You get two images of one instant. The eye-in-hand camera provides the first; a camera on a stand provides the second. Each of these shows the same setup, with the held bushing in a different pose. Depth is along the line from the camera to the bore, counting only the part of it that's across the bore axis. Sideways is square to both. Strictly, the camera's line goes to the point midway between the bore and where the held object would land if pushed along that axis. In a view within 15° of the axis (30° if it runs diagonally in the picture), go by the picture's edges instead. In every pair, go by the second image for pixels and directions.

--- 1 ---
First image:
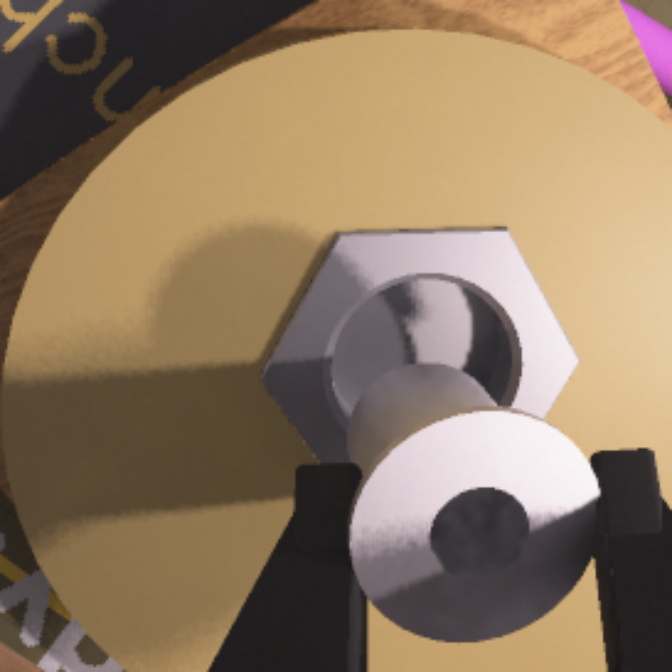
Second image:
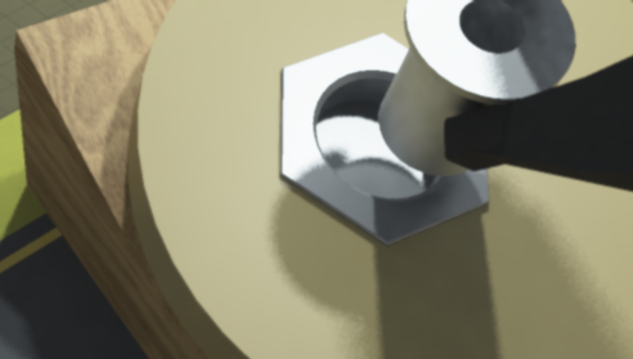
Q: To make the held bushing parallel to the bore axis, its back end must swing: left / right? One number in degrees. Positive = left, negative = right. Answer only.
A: -4
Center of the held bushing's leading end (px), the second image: (433, 126)

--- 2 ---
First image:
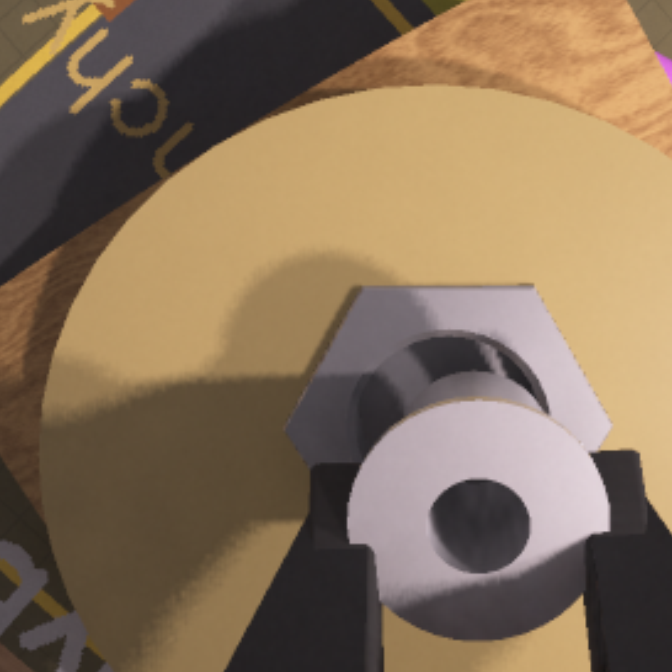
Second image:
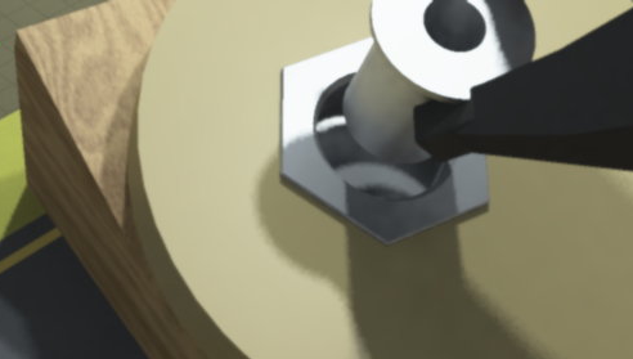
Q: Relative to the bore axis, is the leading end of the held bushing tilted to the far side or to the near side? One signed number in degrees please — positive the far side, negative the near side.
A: 2
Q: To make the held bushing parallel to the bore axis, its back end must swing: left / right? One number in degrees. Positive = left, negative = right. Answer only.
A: 0
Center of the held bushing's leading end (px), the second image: (397, 113)

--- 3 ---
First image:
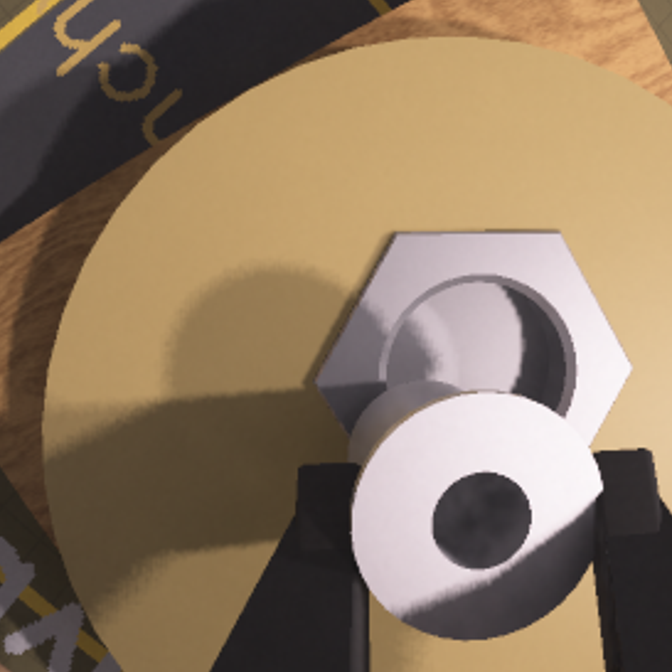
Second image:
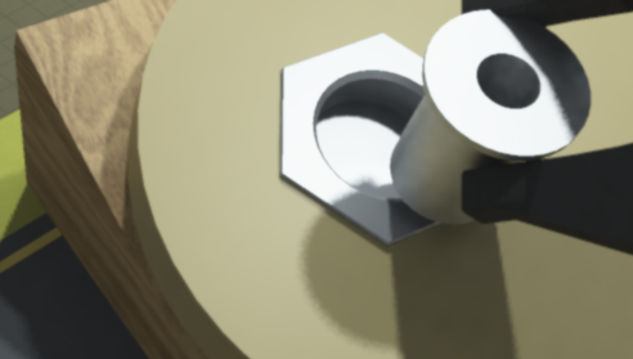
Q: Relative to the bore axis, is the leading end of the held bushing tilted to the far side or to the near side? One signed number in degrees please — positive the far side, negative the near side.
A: -1
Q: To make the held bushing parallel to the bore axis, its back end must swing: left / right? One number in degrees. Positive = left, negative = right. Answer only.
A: -2
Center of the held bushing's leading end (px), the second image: (444, 174)

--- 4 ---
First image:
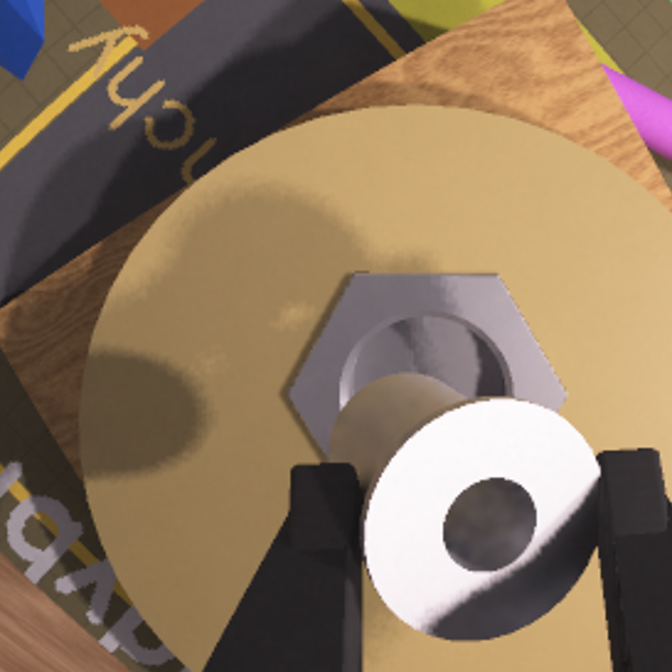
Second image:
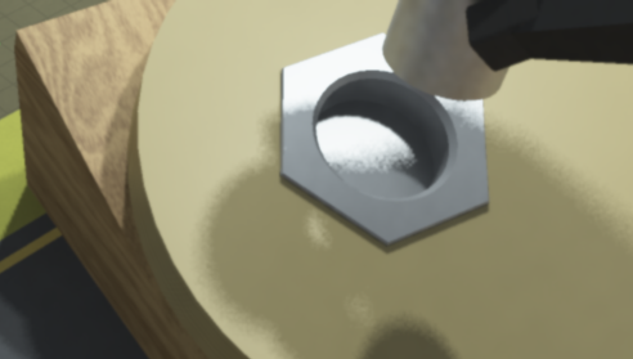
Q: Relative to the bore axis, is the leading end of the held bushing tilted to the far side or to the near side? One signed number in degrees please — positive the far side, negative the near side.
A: -19
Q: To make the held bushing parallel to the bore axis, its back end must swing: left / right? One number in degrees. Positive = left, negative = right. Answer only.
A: -10
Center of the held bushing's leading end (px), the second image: (441, 63)

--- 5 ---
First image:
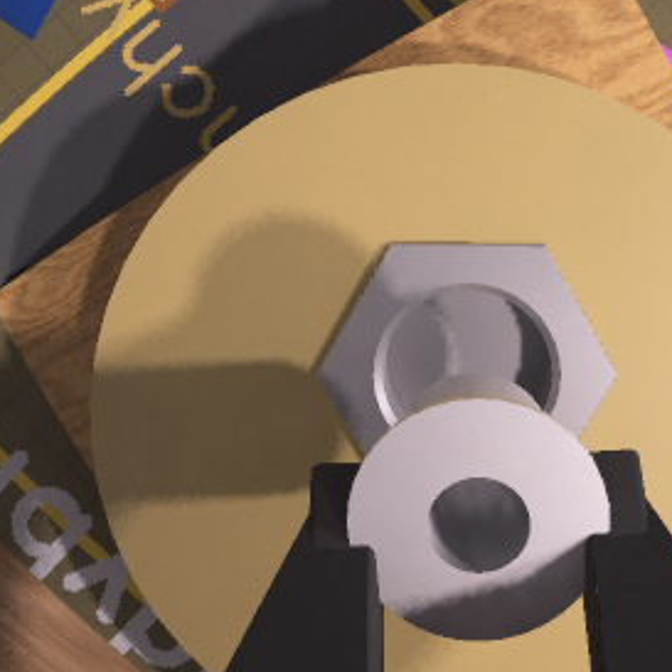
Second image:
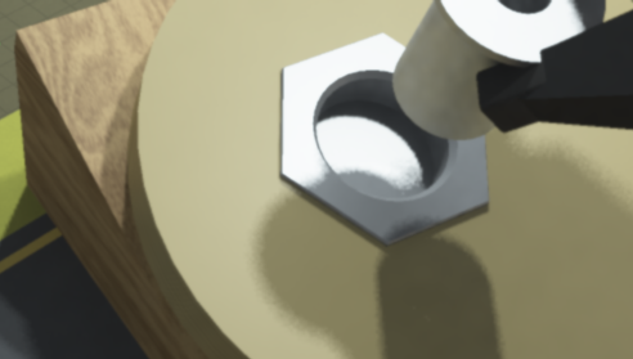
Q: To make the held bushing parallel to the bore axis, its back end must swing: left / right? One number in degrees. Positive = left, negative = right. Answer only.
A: -1
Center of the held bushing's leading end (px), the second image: (449, 89)
